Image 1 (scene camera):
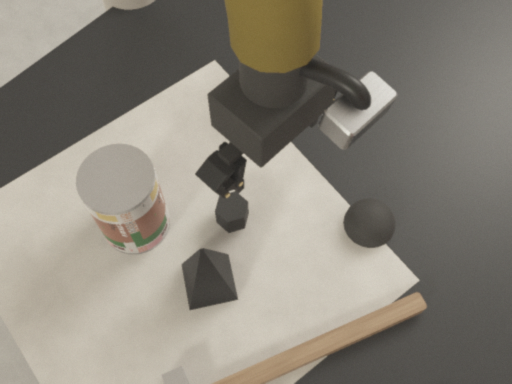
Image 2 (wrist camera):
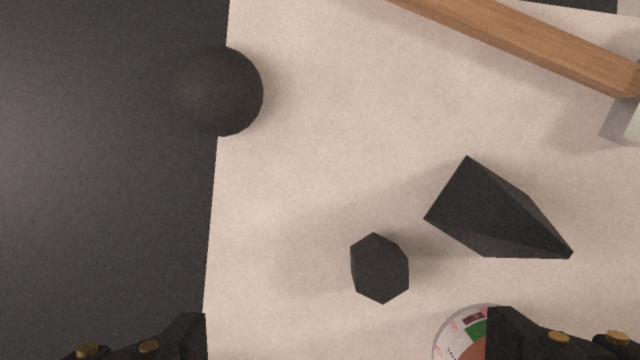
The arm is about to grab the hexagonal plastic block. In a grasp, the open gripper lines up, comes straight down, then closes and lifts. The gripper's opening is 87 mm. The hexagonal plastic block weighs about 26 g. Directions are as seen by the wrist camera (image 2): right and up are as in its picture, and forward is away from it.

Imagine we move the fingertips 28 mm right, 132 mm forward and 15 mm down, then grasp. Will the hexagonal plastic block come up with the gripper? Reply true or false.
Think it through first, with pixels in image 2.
Open fingertips: [310, 278] and [440, 275]
Their height above the table: 11 mm
Way in: clear.
The fingers overlap it by 19 mm from their tips.
Width at the pads: 32 mm
Once gripped, the pads press on it head-on.
Weight: about 26 g
Center of mass: [377, 266], 9 mm horizontally from the middle of where it's gripped
The pads can hold that.
Answer: true

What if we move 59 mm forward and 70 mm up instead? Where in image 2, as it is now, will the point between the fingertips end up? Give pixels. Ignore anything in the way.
[338, 136]

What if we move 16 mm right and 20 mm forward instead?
[387, 316]

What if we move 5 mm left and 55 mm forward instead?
[327, 288]

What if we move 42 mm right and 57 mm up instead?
[481, 158]

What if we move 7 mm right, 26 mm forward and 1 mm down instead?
[361, 314]

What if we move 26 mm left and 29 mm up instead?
[264, 245]
